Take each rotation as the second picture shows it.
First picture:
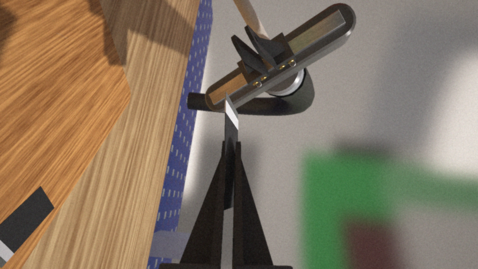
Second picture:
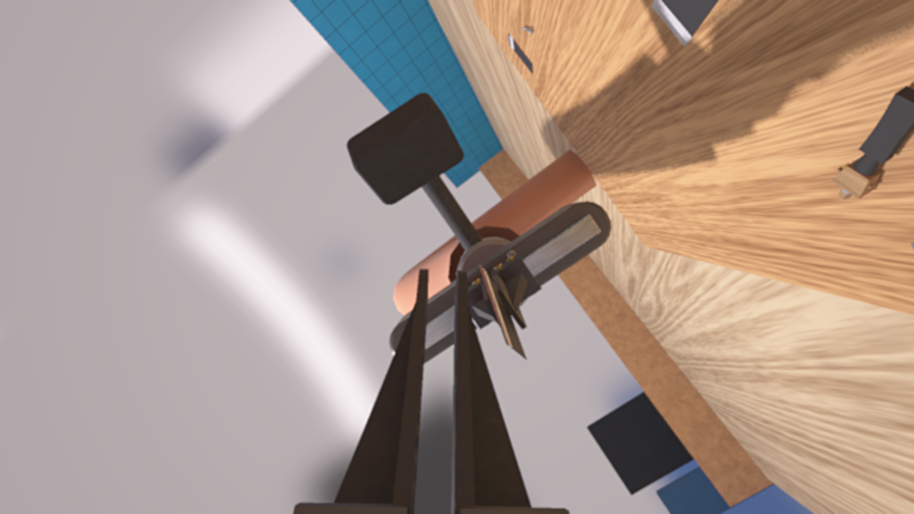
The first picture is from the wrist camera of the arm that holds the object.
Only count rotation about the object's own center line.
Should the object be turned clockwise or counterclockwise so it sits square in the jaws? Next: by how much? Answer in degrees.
Counterclockwise, 13°

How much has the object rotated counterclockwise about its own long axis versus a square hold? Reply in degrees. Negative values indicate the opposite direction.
-13
